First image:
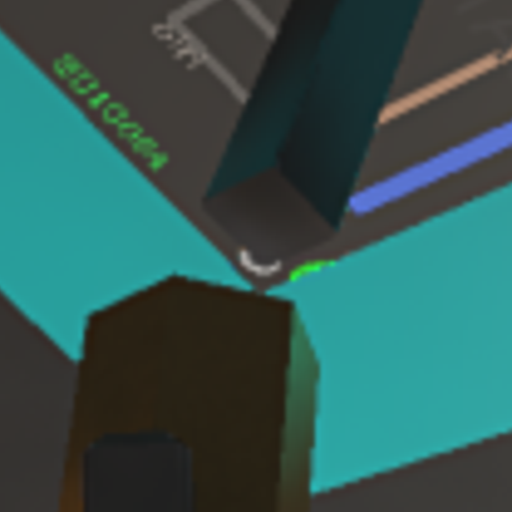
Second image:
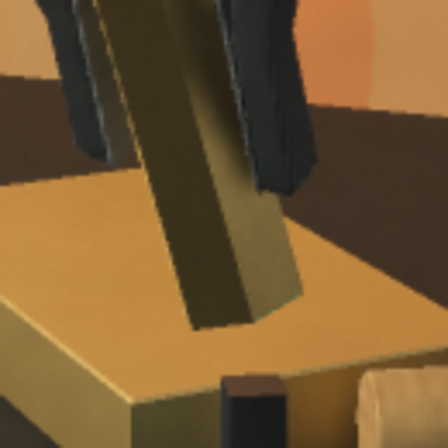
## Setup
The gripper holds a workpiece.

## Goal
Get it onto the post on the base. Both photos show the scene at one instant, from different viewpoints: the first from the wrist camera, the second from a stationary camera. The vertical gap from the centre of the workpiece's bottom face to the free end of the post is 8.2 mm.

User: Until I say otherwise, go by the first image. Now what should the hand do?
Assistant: Swing the workpiece's tail end 14° to the left and 9° nearer to the camera, pivoting on its leading end. Twist it 30° clockwise, as seen from its tail end. Shift the workpiece 0.9 mm to the right and 2.9 mm nearer to the camera. Then guide it straight on.
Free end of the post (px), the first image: [268, 219]
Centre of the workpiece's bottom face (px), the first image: [204, 336]
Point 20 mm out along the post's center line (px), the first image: [170, 461]
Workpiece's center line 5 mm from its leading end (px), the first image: [196, 408]
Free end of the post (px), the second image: [254, 384]
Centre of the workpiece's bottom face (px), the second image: [243, 301]
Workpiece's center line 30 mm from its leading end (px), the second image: [169, 41]
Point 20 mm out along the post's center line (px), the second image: [256, 202]
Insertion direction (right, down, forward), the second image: [-0.02, 1.00, 0.08]
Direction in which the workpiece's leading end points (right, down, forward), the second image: [0.26, 0.96, 0.14]
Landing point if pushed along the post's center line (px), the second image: [242, 375]
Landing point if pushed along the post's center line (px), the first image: [242, 244]
